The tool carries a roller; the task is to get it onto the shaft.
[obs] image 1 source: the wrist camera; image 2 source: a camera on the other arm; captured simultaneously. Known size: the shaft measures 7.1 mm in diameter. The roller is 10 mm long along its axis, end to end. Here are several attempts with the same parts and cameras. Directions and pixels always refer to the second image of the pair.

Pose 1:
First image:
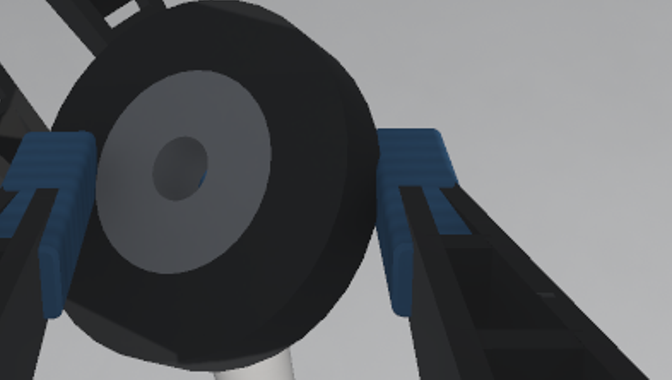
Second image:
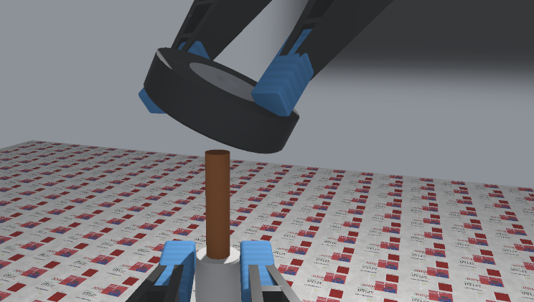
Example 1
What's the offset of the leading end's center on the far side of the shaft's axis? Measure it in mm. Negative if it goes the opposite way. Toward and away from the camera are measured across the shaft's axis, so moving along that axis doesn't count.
3.0

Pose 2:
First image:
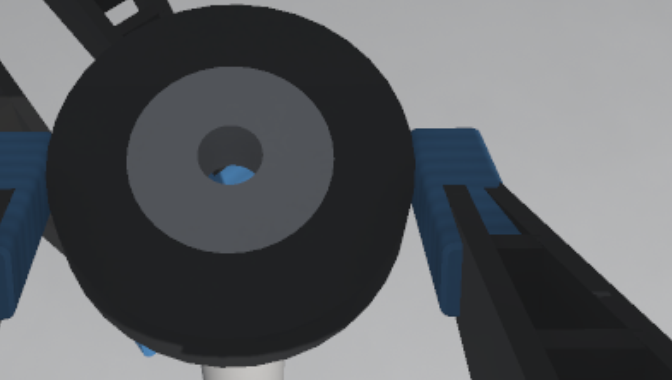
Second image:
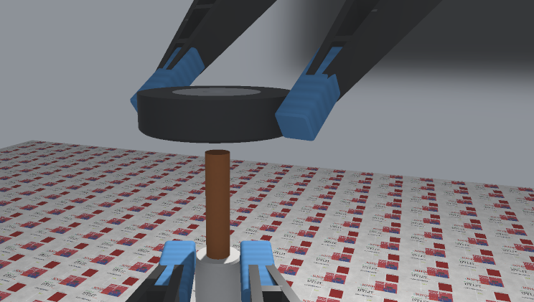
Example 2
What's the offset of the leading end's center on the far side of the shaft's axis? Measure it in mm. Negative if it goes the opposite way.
0.0

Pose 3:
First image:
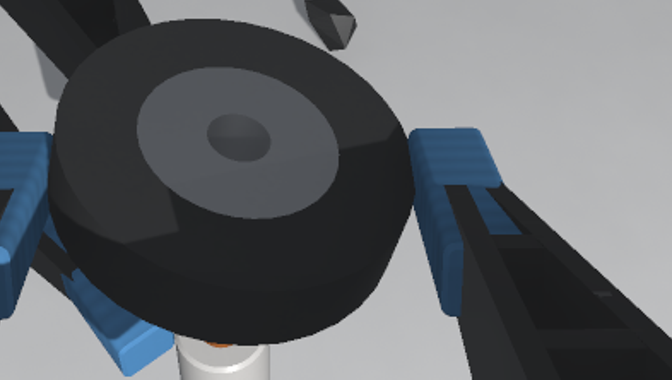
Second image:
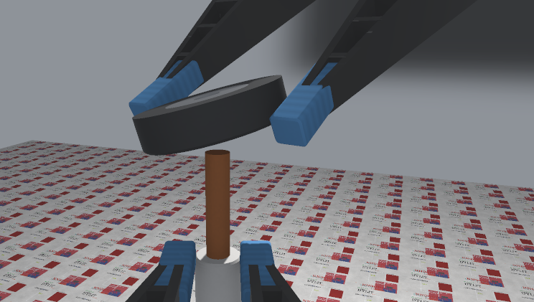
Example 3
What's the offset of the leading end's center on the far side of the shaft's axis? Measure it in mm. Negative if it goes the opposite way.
2.2
